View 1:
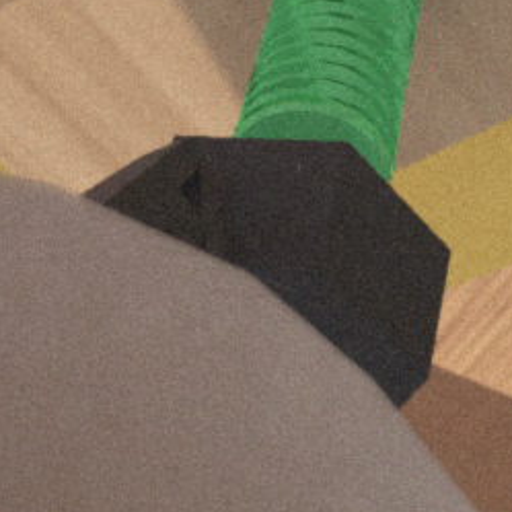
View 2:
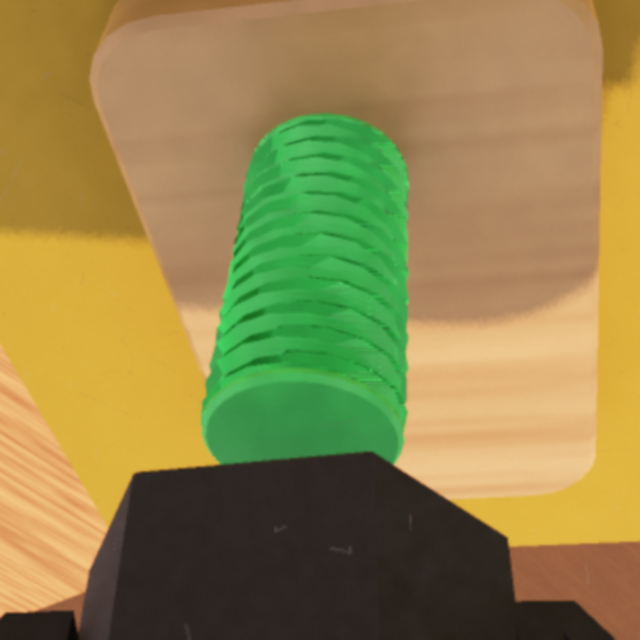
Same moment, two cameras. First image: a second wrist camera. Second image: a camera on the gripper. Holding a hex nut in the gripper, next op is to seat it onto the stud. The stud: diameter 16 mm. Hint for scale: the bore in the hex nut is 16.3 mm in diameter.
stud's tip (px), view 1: [308, 171]
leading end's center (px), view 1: [286, 237]
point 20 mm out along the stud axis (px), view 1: [271, 332]
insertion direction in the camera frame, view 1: [0.17, -0.72, 0.68]
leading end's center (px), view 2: [294, 550]
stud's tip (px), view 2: [302, 442]
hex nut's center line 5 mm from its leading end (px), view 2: [292, 621]
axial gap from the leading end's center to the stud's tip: 8.5 mm
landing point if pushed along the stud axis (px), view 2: [304, 448]
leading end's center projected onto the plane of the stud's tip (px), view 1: [301, 174]
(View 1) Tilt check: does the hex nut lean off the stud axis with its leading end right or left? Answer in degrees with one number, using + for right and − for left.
2
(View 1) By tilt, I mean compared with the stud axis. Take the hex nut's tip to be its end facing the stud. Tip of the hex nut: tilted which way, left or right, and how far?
2° to the right
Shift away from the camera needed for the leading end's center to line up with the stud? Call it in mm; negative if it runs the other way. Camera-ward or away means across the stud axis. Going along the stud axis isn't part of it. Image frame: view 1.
-0.6
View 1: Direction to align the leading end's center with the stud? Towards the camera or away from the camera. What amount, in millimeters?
0.6 mm towards
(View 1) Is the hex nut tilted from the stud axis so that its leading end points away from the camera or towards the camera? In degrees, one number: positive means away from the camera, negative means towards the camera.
-6
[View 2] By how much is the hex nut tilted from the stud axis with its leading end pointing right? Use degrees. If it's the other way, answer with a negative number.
-4
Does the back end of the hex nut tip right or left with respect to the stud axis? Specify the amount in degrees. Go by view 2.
4 degrees right
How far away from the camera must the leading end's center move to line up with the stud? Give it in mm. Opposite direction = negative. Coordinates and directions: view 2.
-0.8
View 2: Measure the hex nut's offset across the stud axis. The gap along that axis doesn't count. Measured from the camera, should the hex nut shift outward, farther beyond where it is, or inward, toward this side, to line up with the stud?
Inward
